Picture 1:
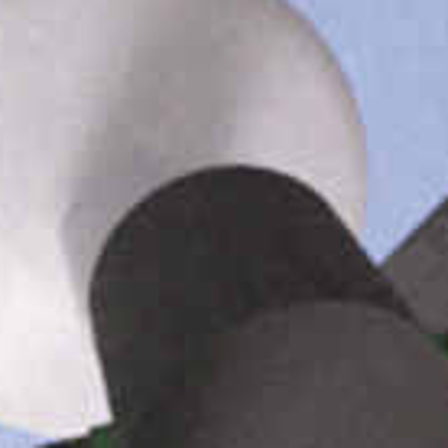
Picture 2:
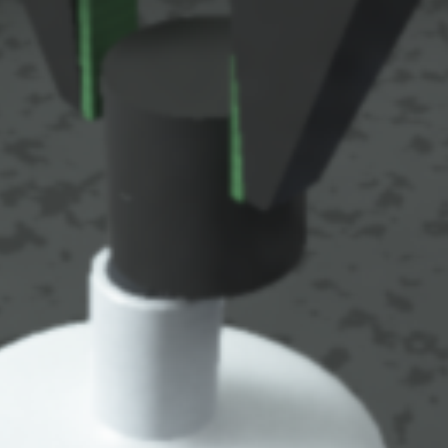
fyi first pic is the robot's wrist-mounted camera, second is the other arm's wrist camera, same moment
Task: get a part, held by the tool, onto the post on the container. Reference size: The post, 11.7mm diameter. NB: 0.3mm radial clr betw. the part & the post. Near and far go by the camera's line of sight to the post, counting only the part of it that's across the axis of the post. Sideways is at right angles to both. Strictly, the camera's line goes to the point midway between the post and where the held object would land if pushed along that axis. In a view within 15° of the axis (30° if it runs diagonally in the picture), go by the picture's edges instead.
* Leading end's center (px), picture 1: (223, 292)
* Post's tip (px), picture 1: (172, 321)
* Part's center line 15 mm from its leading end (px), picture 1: (284, 425)
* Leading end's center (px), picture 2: (206, 246)
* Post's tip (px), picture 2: (158, 269)
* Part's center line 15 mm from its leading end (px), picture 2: (205, 96)
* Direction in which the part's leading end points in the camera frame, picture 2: [0.09, 0.79, 0.61]
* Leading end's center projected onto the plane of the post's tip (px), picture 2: (204, 274)
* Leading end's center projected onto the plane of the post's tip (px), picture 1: (212, 273)
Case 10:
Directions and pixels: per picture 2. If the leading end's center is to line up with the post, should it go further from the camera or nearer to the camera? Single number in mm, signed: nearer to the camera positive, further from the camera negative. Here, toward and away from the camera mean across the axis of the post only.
-1
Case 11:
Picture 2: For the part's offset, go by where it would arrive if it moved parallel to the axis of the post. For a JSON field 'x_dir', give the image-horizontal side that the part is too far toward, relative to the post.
right
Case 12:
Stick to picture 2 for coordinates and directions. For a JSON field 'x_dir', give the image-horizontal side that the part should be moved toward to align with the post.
left
